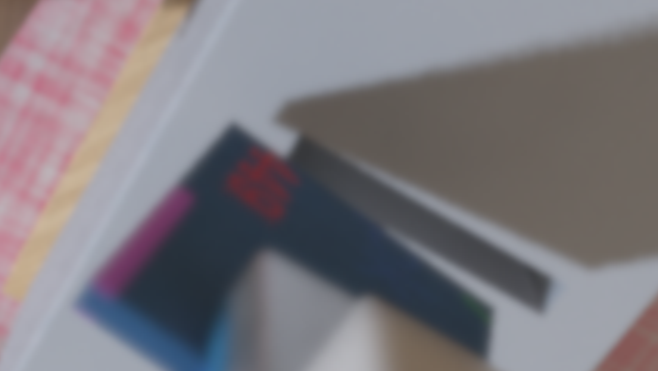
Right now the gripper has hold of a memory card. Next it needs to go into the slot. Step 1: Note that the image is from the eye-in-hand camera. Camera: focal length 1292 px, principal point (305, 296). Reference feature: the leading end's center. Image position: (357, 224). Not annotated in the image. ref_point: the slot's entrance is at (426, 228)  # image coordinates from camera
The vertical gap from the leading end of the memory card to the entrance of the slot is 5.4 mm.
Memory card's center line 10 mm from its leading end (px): (336, 273)
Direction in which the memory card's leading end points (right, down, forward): [0.18, -0.38, 0.91]
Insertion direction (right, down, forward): [0.01, -0.48, 0.88]

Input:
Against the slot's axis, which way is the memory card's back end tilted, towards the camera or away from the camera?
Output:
Towards

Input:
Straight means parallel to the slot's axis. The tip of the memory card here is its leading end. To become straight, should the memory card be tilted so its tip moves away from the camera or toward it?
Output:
It should be tilted so its tip moves toward the camera.

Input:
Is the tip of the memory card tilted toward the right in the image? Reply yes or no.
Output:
yes

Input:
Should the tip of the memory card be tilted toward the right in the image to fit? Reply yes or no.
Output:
no

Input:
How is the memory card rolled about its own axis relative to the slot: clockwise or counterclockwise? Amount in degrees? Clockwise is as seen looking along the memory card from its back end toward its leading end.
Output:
2.4° clockwise

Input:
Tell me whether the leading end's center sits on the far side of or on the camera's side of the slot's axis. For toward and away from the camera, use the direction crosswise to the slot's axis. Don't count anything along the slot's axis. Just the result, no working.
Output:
Camera's side

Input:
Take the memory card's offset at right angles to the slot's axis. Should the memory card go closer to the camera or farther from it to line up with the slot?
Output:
Farther

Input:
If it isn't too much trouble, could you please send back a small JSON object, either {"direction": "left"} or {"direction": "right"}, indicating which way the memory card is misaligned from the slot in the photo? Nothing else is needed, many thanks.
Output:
{"direction": "left"}

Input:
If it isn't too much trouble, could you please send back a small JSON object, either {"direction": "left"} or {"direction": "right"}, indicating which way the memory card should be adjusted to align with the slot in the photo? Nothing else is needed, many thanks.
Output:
{"direction": "right"}
